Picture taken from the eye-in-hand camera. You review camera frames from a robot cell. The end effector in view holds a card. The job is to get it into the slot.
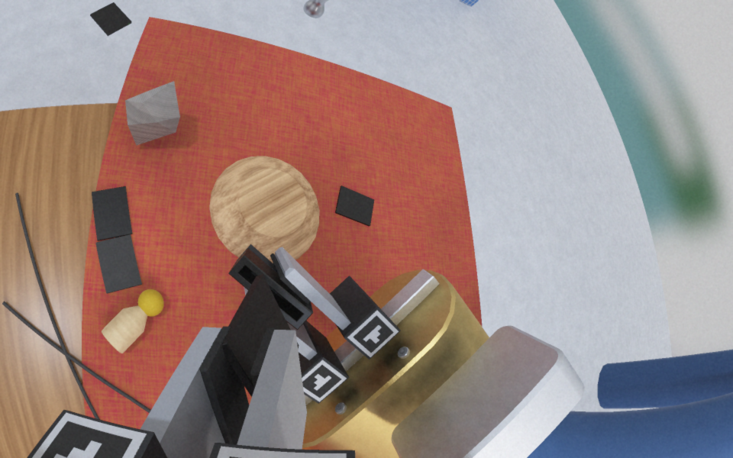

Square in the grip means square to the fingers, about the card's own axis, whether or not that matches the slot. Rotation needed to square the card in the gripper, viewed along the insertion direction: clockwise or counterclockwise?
Clockwise
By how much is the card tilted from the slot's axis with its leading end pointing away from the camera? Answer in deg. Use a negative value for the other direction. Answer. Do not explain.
-12
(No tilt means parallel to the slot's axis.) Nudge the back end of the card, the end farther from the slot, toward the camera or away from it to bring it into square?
Toward the camera
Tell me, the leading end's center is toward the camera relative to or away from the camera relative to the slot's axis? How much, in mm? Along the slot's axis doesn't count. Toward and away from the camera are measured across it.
toward, 1.2 mm
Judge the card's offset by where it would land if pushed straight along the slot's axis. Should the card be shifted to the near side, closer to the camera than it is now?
No
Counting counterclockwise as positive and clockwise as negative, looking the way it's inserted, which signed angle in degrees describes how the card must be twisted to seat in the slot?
27°
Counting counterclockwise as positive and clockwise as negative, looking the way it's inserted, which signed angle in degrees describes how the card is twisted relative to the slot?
-27°
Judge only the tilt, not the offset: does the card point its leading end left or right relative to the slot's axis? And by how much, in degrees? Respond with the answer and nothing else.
right, 9 degrees
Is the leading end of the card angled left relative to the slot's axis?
no
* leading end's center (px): (278, 312)
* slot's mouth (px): (271, 294)
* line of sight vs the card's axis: 33 degrees
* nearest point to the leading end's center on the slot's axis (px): (268, 315)
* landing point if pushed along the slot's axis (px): (279, 291)
